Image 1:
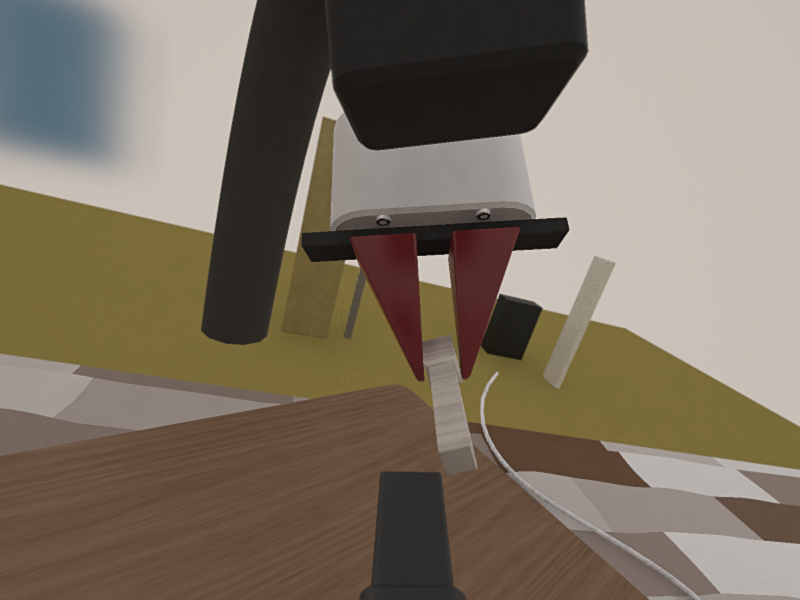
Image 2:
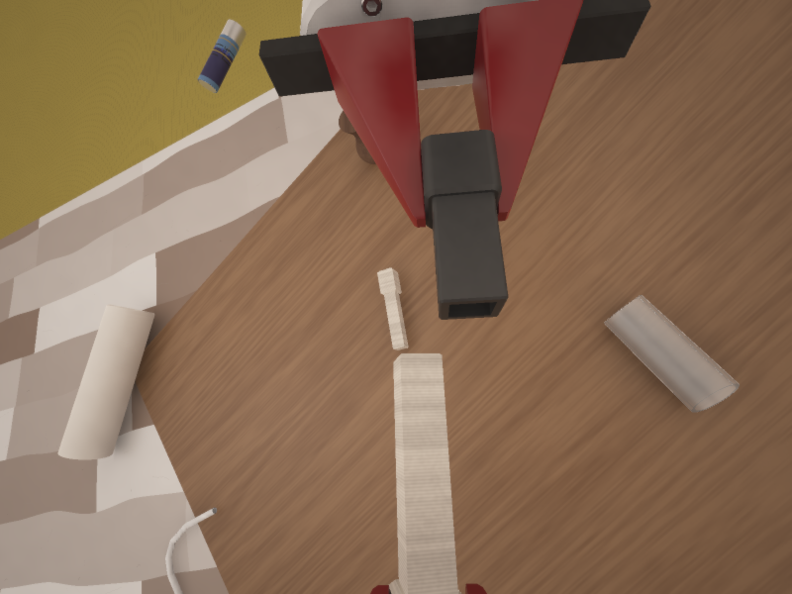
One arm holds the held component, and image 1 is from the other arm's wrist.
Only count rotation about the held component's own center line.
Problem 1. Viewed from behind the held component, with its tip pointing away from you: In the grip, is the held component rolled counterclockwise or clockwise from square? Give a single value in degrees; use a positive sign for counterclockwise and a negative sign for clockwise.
-12
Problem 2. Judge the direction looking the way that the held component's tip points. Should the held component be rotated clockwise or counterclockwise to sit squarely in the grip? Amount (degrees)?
Counterclockwise, 12 degrees
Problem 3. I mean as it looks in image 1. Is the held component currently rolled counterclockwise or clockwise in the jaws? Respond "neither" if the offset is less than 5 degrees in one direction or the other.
Counterclockwise
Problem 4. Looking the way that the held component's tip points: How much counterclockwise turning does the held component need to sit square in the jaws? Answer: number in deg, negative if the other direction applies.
12
